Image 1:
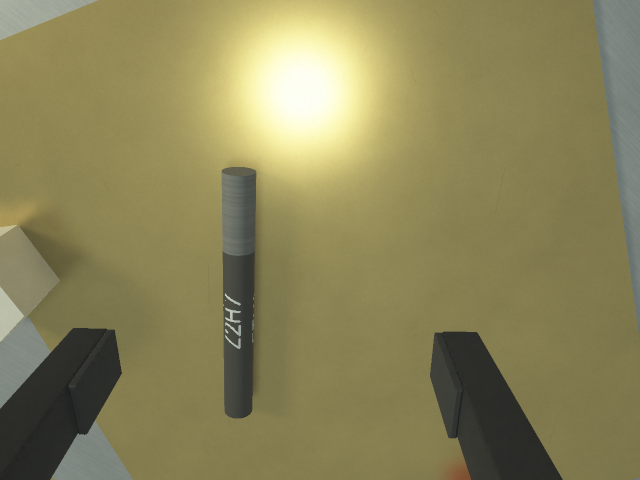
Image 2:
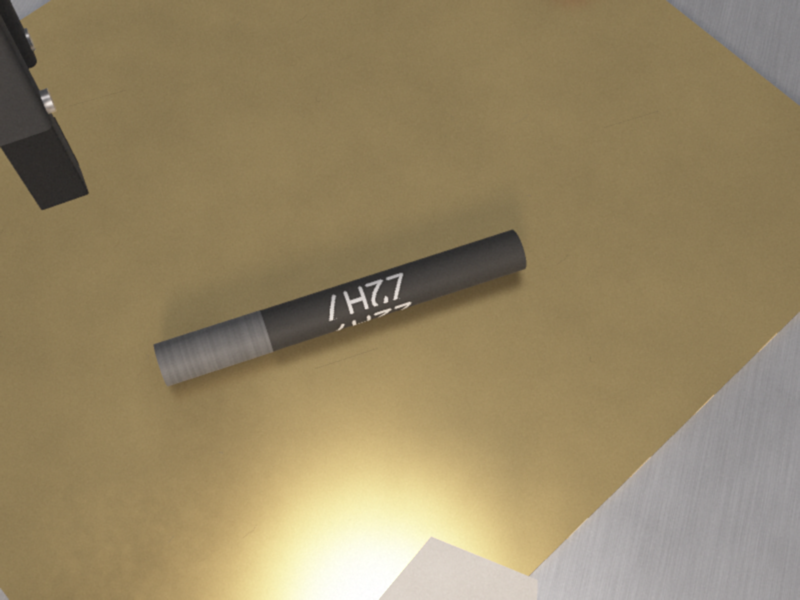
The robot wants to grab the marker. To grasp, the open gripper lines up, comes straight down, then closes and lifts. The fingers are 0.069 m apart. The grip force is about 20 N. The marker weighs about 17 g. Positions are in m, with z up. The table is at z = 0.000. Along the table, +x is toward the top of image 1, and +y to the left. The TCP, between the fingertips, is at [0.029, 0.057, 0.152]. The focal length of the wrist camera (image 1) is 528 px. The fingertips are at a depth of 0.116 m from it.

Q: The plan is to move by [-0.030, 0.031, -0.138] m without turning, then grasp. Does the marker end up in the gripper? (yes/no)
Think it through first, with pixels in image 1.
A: Open fingertips: [166, 239] and [308, 240]
Their height above the table: 0.014 m
Way in: clear.
The fingers overlap it by 0.002 m from their tips.
They meet a corner or a slope.
That's too steep for friction to hold.
Answer: no
